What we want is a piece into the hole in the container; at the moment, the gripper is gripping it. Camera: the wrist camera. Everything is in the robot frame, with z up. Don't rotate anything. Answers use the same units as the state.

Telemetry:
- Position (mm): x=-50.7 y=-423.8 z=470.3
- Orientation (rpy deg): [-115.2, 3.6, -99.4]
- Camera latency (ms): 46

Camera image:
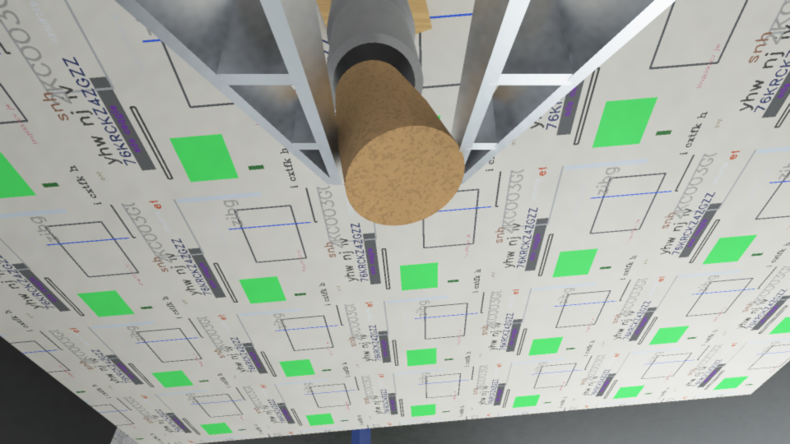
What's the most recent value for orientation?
[-115.2, 3.6, -99.4]
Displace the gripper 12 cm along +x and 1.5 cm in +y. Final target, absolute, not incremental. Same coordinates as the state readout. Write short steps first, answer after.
Now at x=-50.7 y=-423.8 z=470.3
Move by x=120.0 y=15.0 z=0.0
x: -50.7 + 120.0 = 69.3
y: -423.8 + 15.0 = -408.8
z: 470.3 + 0.0 = 470.3
Answer: x=69.3 y=-408.8 z=470.3
